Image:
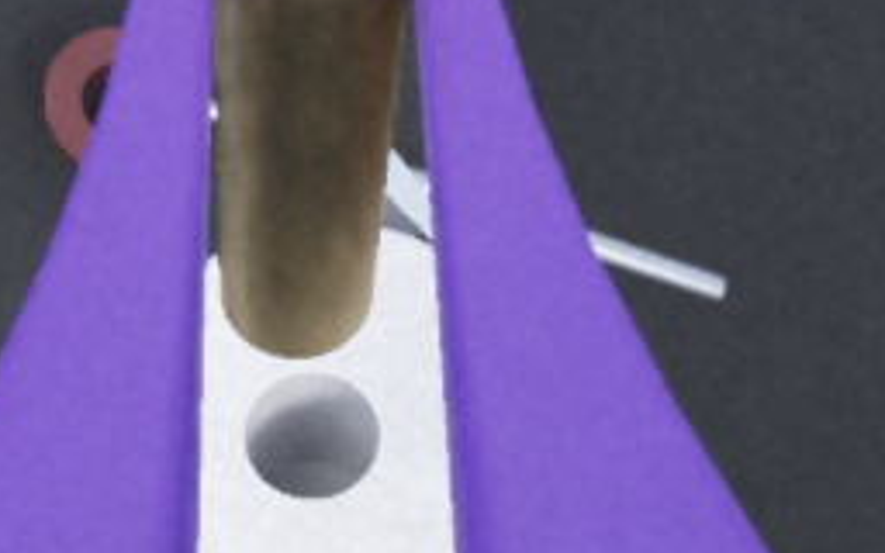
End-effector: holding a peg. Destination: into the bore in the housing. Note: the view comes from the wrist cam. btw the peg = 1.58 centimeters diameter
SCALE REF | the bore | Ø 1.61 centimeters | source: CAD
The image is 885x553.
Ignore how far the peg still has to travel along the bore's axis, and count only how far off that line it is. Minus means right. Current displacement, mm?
1.6 mm
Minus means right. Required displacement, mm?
-1.6 mm
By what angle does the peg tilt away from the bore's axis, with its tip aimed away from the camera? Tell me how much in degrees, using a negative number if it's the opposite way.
-1
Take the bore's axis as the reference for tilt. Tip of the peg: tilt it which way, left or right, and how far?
2° to the right
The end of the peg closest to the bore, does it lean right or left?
It leans left.
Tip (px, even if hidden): (296, 293)
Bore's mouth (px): (311, 435)
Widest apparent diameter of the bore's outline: 136 px
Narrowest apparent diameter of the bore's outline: 127 px
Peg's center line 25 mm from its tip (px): (302, 172)
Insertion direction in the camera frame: [-0.02, 0.52, 0.86]
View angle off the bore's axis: 22°
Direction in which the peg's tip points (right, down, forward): [-0.05, 0.52, 0.85]
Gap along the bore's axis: 37.6 mm
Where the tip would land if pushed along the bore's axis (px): (298, 434)
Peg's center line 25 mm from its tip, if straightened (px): (294, 174)
